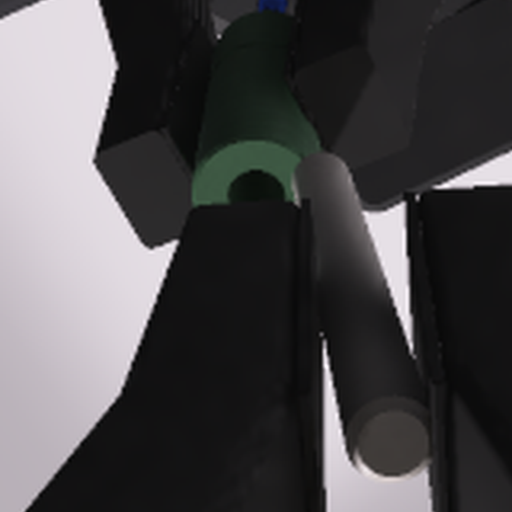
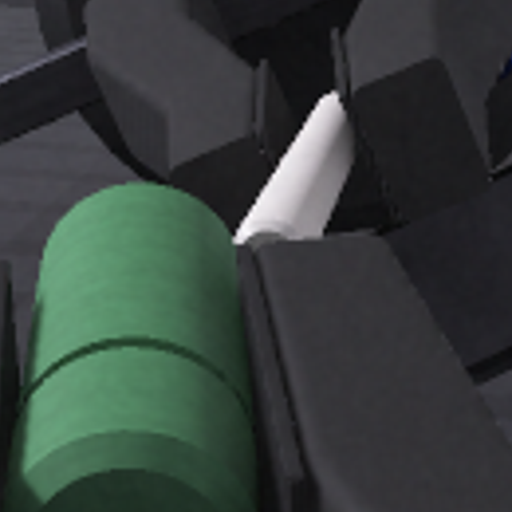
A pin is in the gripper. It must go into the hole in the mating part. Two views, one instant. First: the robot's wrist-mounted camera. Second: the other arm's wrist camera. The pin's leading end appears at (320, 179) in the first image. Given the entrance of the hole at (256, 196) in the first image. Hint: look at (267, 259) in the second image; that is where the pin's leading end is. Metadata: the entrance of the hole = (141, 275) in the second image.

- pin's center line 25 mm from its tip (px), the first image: (343, 261)
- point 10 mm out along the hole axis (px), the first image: (252, 246)
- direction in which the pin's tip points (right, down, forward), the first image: [-0.12, -0.31, 0.94]
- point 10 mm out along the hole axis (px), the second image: (143, 218)
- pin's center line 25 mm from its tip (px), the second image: (305, 187)
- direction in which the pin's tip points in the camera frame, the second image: [-0.17, 0.27, -0.95]
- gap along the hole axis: 7.7 mm
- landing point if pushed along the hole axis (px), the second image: (272, 306)
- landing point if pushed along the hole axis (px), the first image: (321, 142)
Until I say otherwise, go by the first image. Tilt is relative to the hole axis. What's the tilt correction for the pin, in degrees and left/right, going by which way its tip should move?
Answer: 3° right
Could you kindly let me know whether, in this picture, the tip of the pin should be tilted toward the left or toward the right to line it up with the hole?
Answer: The tip should be tilted toward the right.
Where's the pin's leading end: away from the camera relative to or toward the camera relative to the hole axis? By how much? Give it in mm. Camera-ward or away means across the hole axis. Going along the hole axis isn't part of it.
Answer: 5.9 mm toward
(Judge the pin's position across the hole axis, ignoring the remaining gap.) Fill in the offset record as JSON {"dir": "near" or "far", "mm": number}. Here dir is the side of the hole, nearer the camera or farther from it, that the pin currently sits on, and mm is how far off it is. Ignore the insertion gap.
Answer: {"dir": "near", "mm": 5.9}
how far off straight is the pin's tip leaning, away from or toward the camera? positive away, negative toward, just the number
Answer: +12°
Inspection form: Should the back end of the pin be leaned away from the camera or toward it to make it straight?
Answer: The back end should be leaned 12° away from the camera.
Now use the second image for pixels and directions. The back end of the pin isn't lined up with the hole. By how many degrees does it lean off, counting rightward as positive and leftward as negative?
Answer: +9°
